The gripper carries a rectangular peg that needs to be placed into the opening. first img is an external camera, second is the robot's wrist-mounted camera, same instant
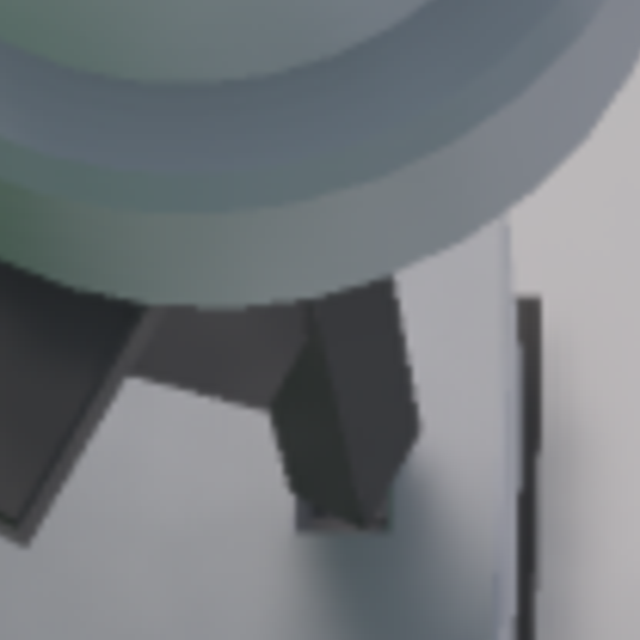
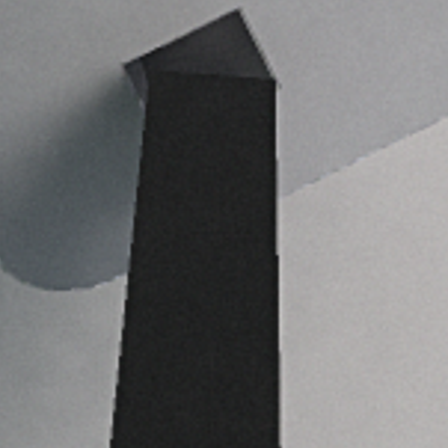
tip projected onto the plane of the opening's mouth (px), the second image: (204, 92)

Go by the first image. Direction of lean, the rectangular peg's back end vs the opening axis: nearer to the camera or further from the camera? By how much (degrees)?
nearer, 12°
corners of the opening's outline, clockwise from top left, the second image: (123, 67), (238, 10), (277, 87), (163, 142)
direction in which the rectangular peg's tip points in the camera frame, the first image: [0.03, 0.24, 0.97]
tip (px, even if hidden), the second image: (210, 108)
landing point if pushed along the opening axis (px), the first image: (358, 480)
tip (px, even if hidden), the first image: (356, 464)
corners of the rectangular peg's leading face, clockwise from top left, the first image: (350, 406), (411, 436), (362, 522), (301, 491)

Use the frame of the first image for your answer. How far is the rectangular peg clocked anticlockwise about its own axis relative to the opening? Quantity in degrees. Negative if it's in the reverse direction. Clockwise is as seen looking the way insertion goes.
-28

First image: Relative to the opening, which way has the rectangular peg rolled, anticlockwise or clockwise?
clockwise
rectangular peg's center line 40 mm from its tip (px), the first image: (328, 336)

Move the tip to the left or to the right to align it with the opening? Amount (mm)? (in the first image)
left, 1.6 mm

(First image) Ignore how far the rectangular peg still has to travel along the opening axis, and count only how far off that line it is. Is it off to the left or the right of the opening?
right
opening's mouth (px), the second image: (201, 77)

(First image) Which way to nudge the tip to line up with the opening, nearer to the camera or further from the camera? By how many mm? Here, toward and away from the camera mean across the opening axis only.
further, 0.6 mm

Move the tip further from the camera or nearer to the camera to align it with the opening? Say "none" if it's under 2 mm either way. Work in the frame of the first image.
none
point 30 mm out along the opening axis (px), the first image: (321, 324)
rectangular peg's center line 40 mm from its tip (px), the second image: (196, 413)
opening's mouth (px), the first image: (341, 477)

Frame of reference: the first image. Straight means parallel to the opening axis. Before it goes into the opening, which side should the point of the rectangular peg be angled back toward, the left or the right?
It should be angled back toward the left.

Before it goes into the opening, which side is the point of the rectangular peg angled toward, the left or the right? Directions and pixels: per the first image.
It's angled toward the right.

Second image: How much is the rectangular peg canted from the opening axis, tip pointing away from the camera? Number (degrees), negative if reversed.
-2

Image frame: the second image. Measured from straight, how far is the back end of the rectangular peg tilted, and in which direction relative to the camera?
2°, away from the camera
